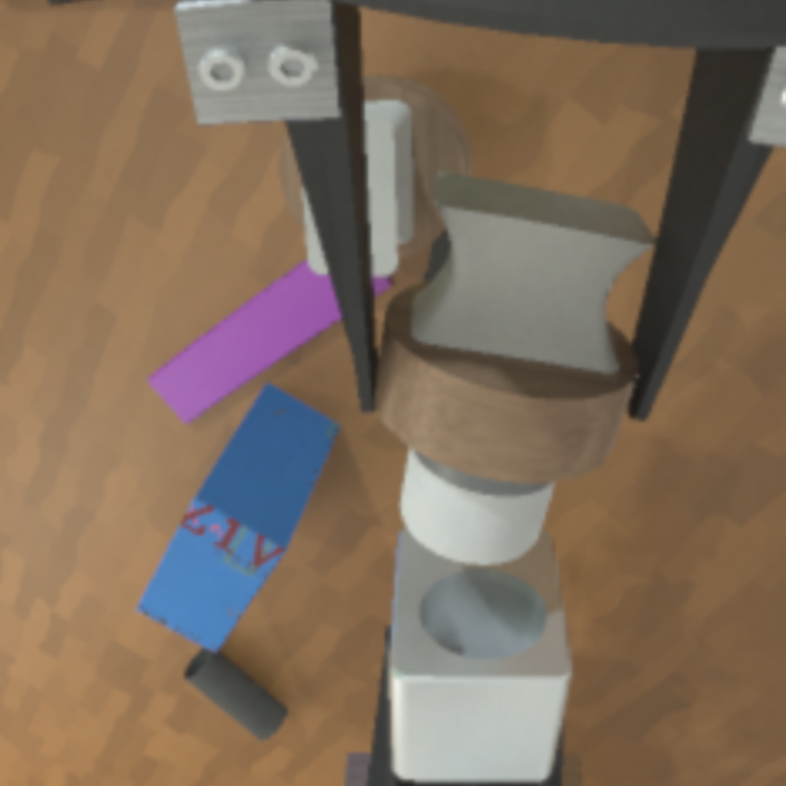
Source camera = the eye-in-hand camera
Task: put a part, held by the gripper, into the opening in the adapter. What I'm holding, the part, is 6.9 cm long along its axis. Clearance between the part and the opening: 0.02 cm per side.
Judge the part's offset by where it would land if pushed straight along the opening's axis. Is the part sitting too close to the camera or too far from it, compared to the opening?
Too close
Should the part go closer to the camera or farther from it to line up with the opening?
Farther
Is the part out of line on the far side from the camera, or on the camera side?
On the camera side, 2.5 mm.
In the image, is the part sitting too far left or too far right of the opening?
Left
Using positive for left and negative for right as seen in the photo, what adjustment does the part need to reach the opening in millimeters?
-4.5 mm
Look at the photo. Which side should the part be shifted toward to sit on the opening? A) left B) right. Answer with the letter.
B
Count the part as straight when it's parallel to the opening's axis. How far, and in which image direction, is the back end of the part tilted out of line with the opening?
8° to the right
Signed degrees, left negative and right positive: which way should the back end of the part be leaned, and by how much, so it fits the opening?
-8°
